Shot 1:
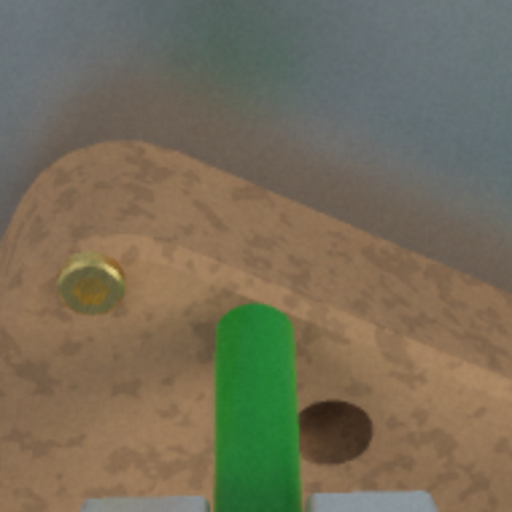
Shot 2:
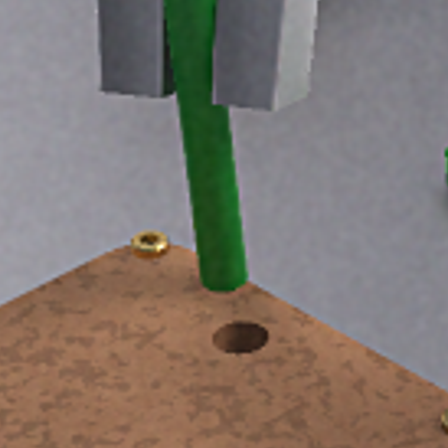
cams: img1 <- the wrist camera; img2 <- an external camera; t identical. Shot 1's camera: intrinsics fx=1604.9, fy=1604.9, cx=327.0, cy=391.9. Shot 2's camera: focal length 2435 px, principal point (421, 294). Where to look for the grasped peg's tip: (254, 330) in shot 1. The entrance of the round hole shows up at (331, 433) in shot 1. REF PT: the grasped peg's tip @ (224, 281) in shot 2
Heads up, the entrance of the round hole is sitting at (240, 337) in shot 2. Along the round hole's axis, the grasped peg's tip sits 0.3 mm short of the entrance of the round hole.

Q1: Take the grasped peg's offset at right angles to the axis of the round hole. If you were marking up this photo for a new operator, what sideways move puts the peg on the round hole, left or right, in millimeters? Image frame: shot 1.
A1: Right, 6.1 mm
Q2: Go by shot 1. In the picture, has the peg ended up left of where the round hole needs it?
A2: Yes
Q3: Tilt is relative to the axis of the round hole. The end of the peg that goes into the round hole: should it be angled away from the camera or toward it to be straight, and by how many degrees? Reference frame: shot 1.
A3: Away from the camera, 3°
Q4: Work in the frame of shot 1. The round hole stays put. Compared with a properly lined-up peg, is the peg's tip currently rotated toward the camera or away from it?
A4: The tip is rotated 3° toward the camera.
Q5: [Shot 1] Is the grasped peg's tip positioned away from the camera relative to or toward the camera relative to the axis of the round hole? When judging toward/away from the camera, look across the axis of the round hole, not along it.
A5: toward
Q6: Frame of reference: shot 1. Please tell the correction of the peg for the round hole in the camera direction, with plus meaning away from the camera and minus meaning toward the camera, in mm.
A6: +12.9 mm
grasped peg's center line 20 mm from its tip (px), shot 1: (257, 489)
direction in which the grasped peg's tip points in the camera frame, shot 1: [-0.05, -0.66, 0.75]
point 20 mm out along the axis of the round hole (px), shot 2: (232, 215)
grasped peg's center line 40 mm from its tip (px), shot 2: (194, 38)
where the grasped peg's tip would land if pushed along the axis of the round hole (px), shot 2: (224, 283)
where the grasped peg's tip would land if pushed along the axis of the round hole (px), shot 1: (254, 328)
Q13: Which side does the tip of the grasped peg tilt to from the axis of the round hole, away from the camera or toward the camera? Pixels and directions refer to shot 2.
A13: away
